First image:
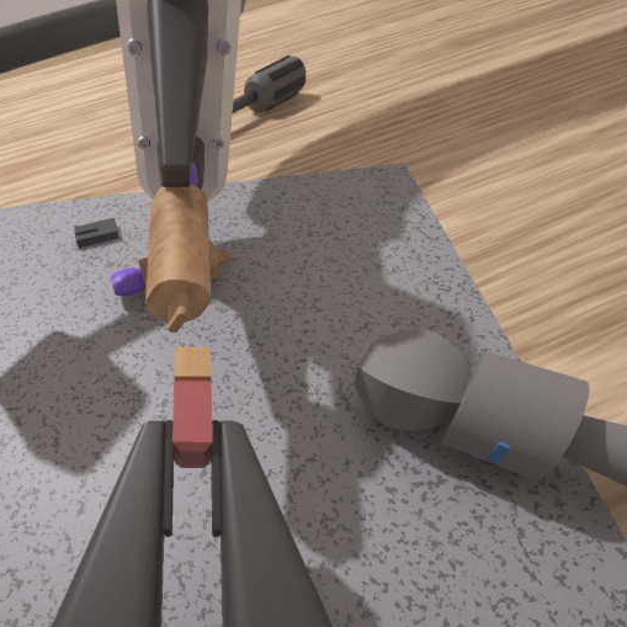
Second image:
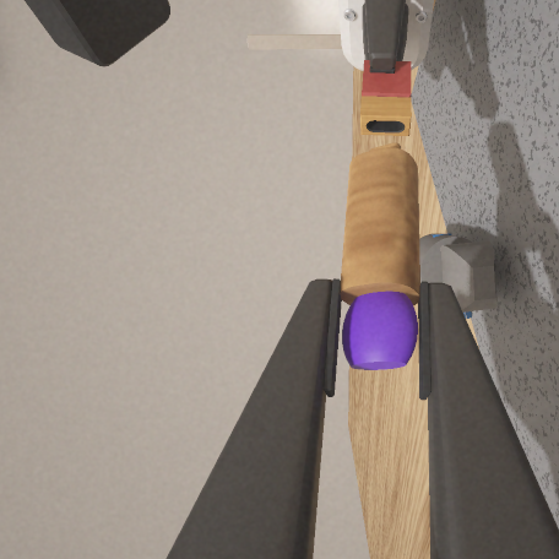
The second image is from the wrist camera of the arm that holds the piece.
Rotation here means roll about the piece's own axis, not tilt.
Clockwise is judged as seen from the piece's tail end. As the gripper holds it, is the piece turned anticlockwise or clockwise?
anticlockwise

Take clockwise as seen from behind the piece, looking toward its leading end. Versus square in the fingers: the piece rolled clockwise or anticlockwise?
anticlockwise

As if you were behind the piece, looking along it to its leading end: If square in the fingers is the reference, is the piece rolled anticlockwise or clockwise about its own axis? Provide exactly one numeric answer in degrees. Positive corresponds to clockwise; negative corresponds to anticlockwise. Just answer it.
-25

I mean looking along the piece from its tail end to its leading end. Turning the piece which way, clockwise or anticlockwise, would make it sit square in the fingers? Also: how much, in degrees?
clockwise, 25 degrees
